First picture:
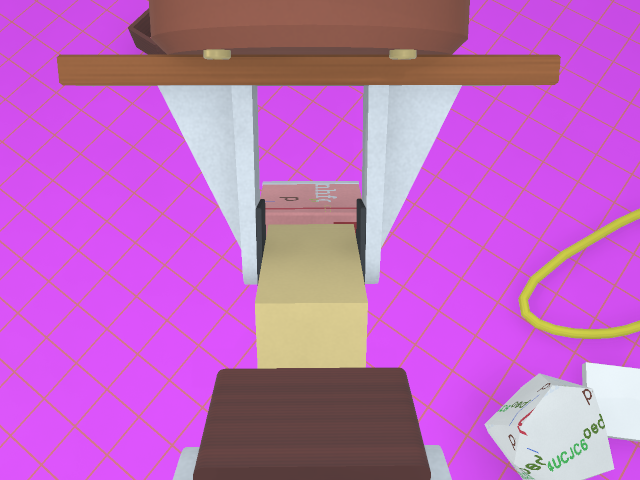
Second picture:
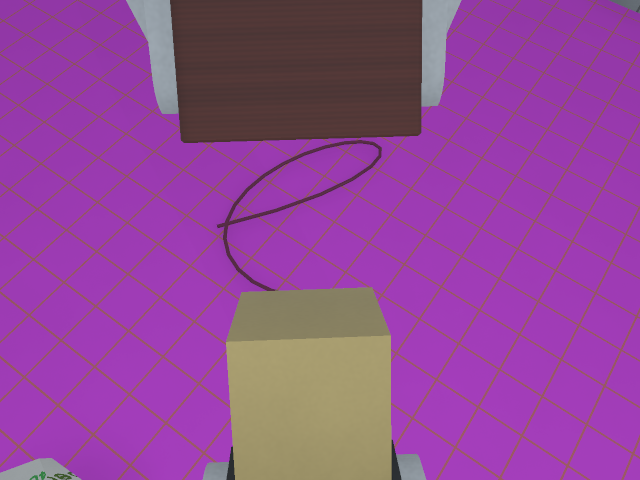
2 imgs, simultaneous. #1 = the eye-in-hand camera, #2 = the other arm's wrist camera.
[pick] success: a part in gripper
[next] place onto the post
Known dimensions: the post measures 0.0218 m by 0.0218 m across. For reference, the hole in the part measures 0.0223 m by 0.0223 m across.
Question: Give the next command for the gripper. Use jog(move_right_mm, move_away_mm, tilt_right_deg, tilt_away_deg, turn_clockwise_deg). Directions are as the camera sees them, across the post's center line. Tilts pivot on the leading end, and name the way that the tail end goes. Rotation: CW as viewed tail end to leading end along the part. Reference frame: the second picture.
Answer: jog(0.0, 0.0, 0, 0, 0)

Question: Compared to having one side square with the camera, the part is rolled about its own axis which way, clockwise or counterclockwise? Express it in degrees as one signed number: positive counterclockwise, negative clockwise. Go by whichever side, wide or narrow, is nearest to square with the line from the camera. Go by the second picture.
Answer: 0.0
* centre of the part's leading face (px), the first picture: (312, 442)
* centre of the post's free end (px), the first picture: (311, 351)
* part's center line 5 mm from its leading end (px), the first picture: (312, 465)
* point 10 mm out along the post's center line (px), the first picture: (311, 381)
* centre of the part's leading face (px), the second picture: (301, 133)
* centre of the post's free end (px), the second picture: (307, 311)
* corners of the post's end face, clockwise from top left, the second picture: (241, 292), (372, 287), (390, 335), (225, 341)
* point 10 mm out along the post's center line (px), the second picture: (305, 246)
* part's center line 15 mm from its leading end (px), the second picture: (297, 21)
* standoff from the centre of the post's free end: 26.2 mm
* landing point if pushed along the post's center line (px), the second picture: (307, 311)
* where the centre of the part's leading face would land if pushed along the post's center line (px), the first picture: (311, 351)
